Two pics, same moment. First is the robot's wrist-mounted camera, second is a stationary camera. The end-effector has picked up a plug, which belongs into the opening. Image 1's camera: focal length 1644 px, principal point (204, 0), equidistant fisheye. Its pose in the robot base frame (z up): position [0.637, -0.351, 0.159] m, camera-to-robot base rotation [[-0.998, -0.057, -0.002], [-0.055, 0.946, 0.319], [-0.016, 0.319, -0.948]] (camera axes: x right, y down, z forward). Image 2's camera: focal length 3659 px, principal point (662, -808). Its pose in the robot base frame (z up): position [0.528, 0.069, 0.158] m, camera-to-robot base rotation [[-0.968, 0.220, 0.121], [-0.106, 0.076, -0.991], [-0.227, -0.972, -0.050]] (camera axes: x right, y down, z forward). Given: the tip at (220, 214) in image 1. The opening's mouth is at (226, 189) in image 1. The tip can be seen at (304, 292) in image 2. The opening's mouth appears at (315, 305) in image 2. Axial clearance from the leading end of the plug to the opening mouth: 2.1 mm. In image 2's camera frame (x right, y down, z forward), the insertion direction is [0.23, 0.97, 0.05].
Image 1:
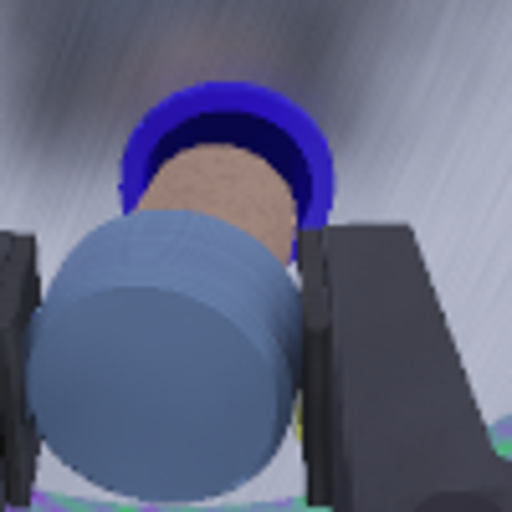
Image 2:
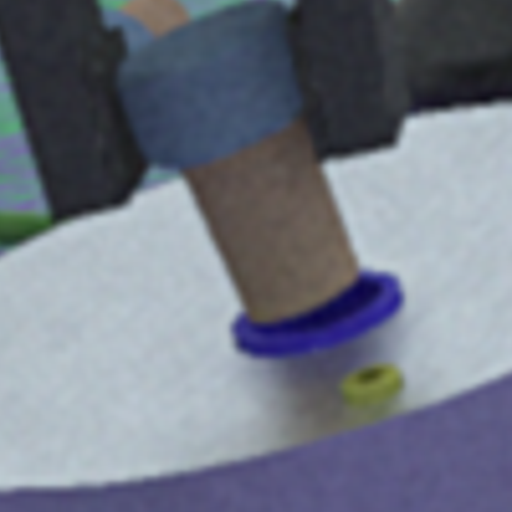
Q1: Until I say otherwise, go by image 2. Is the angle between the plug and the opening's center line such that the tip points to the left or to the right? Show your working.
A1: Tip at (304, 292)
20 mm back along its center line: (230, 113)
If it were straight, that would be at (259, 105)
The difference has a component of 29.7 px to the left
At about 9.89 px/mm, that's 29.7 / 9.89 = 3.0 mm
Its tail end leans asin(3.0 / 20) = 9° that way, so its tip points to the right
So: Right

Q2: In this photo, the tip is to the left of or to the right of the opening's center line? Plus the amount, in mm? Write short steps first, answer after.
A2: Tip at (304, 292), opening at (315, 305)
Gap along the axis ≈ 2.1 mm
Pushed straight in, it lands at (309, 311)
Its miss has a component of 7.9 px to the left
Scale that way ≈ 9.84 px/mm
Offset = 7.9 / 9.84 = 0.8 mm
So: 0.8 mm left

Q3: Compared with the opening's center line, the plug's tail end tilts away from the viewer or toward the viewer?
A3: Away

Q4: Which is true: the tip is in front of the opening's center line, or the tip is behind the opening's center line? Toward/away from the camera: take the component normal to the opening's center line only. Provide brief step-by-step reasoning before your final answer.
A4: Image 2: tip at (304, 292), opening at (315, 305)
Image 1: tip at (220, 214), opening at (226, 189)
Let g be the gap along the axis, d the offset away from image 2's camera, and s the offset to the right in image 2
s ≈ -0.8 mm
In image 2 it looks 1.6 mm out along the axis: 0.95 g + 0.31 d = 1.6
In image 1 it looks 2.1 mm out along the axis: 0.43 g - 0.88 d - 0.21 s = 2.1
Solving: g = 2.1 mm, d = -1.2 mm
So: In front
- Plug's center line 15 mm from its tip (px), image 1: (187, 300)
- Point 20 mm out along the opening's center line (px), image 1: (225, 306)
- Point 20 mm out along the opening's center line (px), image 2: (270, 119)
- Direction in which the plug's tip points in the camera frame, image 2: [0.38, 0.93, 0.03]
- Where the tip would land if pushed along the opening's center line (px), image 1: (220, 204)

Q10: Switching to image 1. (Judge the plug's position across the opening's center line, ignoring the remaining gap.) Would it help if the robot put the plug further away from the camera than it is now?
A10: No

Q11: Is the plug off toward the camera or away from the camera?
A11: away from the camera

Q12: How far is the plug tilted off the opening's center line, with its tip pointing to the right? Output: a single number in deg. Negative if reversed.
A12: 9

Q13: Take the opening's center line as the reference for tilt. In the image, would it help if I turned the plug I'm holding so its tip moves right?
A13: No
